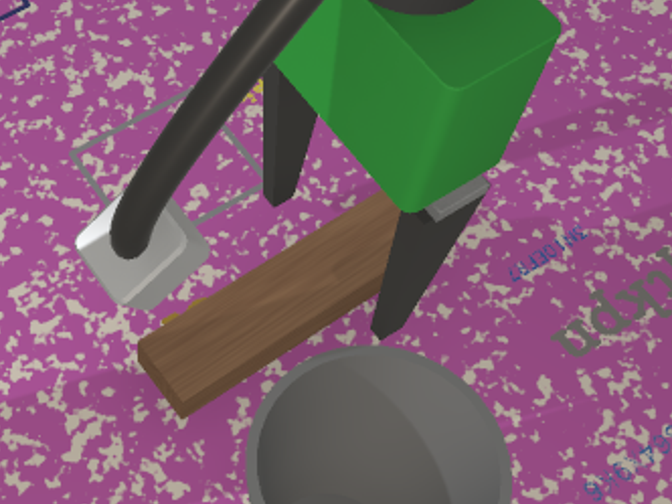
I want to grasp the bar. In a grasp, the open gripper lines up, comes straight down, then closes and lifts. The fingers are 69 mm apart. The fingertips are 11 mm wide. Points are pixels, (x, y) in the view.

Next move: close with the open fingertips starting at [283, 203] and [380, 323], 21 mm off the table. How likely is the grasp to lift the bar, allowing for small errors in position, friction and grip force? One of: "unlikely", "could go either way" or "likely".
could go either way
